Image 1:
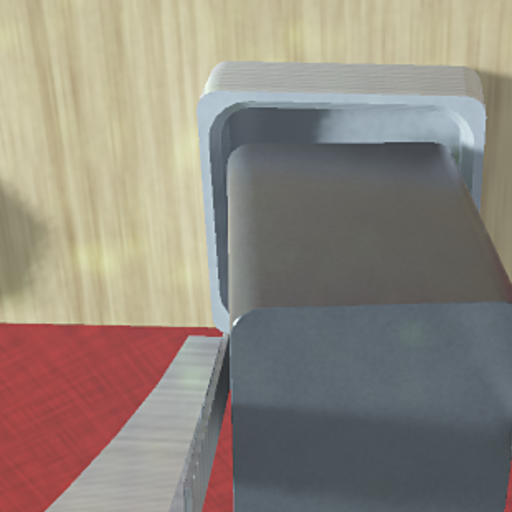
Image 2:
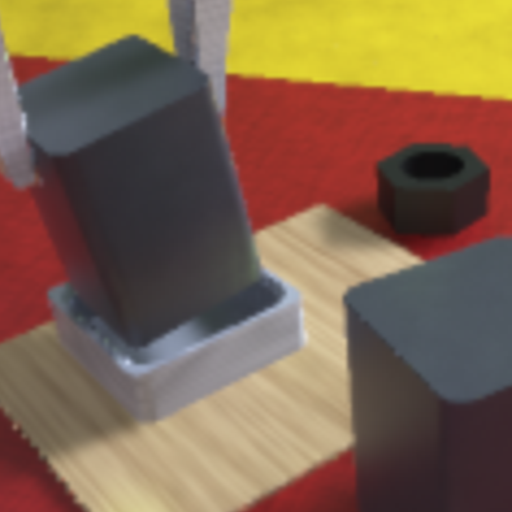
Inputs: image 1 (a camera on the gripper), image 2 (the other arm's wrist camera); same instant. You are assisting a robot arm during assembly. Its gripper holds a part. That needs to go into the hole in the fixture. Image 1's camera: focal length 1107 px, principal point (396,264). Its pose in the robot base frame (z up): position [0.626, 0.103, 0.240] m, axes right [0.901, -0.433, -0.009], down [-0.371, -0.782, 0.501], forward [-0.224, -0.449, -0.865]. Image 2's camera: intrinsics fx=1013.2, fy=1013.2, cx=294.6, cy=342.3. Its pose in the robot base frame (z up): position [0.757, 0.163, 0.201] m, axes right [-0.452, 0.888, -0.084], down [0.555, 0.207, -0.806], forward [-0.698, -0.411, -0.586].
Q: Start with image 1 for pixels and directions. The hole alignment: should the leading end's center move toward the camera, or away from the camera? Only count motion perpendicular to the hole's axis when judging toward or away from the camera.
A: toward
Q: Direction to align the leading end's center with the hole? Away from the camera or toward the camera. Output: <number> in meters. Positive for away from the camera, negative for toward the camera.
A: -0.0028
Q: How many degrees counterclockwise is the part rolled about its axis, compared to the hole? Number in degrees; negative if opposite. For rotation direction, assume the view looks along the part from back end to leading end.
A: -2
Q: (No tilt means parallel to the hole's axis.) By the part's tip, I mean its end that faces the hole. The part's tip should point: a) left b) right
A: b
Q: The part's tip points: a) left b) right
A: a
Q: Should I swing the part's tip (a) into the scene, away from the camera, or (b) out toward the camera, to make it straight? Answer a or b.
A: b
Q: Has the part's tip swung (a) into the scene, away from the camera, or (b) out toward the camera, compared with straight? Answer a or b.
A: a
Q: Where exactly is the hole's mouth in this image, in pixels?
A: (342,222)
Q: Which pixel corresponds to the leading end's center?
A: (340,244)
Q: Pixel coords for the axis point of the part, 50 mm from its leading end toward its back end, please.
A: (371,398)
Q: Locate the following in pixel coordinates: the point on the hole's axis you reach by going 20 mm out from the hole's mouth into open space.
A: (336,276)
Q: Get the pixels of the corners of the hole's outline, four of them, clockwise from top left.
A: (217,110), (465,116), (453,323), (231,318)
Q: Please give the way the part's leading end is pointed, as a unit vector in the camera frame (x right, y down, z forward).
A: [-0.14, -0.48, 0.86]
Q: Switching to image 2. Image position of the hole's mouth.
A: (171,293)
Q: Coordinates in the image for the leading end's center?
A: (165,278)
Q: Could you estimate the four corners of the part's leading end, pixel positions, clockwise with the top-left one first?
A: (66,282), (191,214), (270,274), (134,353)
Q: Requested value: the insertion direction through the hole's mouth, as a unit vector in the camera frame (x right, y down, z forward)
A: [0.08, 0.81, 0.59]
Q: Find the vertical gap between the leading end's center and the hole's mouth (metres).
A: 0.0036 m
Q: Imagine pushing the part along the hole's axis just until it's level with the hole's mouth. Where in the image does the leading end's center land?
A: (167,289)
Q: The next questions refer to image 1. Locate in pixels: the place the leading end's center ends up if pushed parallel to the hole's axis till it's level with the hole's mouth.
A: (341,235)
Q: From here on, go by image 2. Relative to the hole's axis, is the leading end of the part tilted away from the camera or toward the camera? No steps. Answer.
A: away
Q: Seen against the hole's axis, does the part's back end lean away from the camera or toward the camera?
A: toward
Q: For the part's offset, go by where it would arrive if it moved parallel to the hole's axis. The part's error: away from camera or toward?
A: Away from the camera.
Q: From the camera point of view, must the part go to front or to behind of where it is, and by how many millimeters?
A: To front, 2.6 mm
